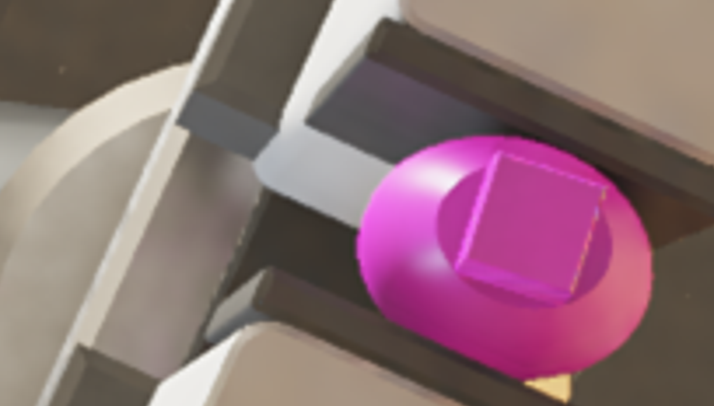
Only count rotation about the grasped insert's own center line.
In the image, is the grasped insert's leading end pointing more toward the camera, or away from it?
Toward

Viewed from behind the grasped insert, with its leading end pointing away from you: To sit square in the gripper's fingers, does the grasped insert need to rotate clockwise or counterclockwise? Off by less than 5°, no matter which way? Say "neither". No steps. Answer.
Counterclockwise
